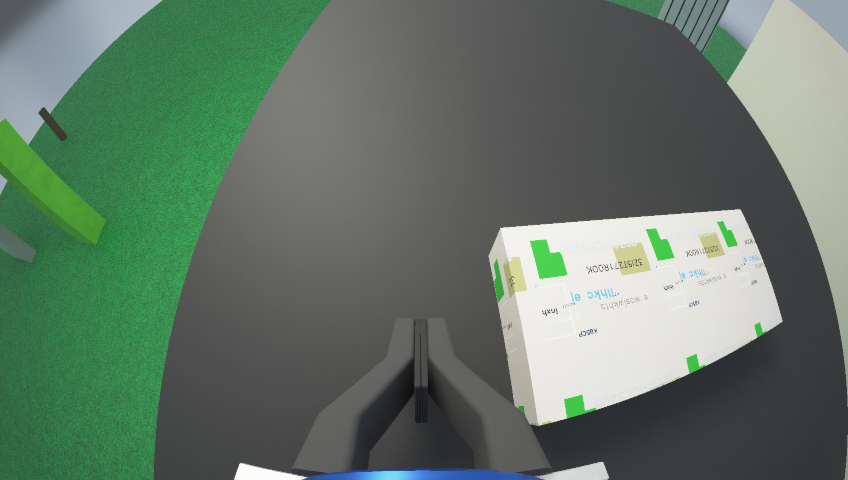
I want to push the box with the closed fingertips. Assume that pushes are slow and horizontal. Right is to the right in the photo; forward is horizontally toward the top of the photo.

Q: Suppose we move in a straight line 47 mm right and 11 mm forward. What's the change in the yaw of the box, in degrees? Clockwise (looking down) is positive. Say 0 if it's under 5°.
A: 0

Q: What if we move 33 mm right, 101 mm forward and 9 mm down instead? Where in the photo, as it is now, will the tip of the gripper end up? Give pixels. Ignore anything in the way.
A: (479, 156)

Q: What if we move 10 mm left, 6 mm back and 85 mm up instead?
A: (350, 265)
